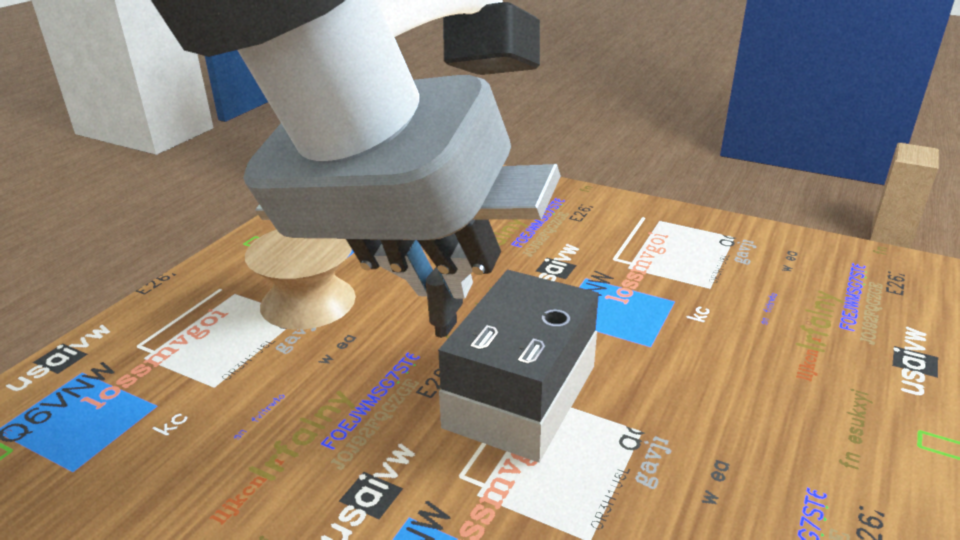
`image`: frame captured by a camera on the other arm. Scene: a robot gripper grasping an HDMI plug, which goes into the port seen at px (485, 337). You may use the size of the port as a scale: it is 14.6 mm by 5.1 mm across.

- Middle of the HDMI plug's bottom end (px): (447,328)
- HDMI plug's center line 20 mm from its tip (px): (445,292)
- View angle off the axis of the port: 52.3°
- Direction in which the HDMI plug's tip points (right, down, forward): [0.03, 0.80, 0.60]
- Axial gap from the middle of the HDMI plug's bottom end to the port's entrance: 7.9 mm
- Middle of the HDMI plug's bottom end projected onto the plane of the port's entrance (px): (448,342)
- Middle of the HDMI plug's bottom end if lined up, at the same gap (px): (485,323)
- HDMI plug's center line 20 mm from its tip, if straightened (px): (445,290)
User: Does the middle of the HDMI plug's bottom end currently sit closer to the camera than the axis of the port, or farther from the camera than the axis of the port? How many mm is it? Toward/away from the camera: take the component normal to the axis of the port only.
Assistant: Closer, 3.0 mm
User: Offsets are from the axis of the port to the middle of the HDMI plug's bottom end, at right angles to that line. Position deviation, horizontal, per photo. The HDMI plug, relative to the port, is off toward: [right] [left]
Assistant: Left
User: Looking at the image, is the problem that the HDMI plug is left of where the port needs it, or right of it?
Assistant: It's left of it.
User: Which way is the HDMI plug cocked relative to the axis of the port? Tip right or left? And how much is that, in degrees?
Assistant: Right, 0.8°
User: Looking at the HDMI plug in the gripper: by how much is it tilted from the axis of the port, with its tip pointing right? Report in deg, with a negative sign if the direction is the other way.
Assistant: 0.8
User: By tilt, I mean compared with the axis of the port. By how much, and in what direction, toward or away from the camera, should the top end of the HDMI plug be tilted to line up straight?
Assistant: 4.3° away from the camera
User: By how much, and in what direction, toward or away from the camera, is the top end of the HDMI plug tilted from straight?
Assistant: 4.3° toward the camera
